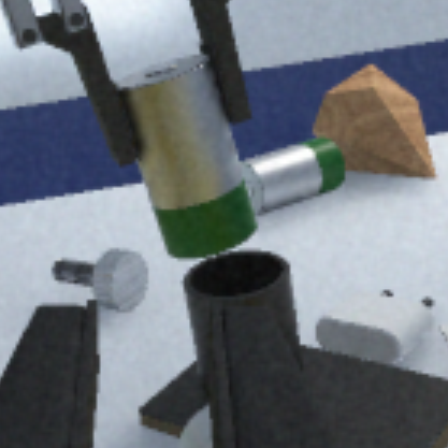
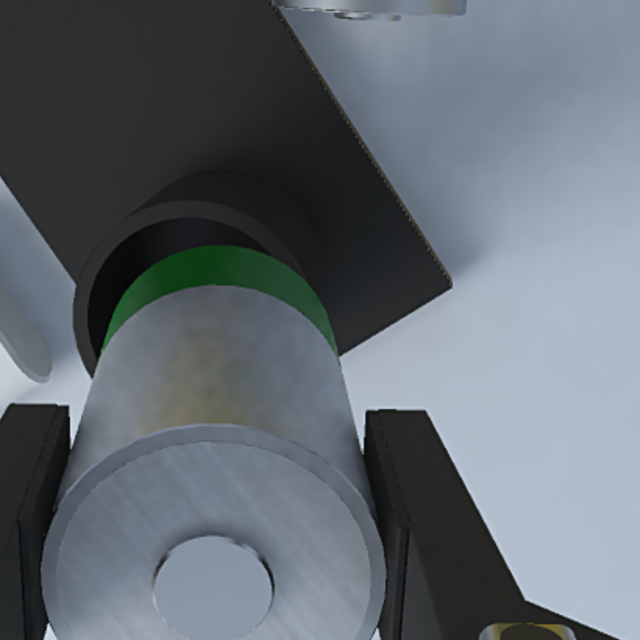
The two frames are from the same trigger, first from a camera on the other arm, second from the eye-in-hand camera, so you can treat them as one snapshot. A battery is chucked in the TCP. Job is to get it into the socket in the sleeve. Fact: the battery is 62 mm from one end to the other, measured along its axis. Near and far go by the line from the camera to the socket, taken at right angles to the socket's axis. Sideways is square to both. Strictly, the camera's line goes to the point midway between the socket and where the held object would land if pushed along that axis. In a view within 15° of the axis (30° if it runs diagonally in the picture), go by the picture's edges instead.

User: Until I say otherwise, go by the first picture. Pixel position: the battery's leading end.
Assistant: [212, 238]

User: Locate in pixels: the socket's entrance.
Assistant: [235, 273]

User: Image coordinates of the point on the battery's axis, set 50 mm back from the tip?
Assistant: [170, 103]

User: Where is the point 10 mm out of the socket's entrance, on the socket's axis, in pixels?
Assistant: [231, 248]

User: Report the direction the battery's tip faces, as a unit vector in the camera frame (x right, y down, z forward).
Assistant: [0.29, 0.89, 0.35]

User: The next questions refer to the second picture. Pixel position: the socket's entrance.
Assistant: [191, 322]

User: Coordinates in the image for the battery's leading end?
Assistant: [220, 355]

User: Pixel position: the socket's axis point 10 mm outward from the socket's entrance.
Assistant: [182, 338]

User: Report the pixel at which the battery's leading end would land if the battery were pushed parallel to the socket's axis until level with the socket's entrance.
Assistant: [231, 328]

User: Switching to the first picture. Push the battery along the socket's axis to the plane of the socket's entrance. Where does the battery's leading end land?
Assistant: [218, 277]

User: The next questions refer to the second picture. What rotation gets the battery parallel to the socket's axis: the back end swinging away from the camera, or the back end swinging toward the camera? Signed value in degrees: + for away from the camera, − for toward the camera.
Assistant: -2

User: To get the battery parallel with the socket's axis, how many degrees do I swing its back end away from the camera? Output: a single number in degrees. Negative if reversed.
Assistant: -2

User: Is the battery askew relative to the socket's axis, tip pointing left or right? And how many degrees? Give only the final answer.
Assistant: left, 8°

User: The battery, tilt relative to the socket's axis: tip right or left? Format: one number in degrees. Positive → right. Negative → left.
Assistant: -8
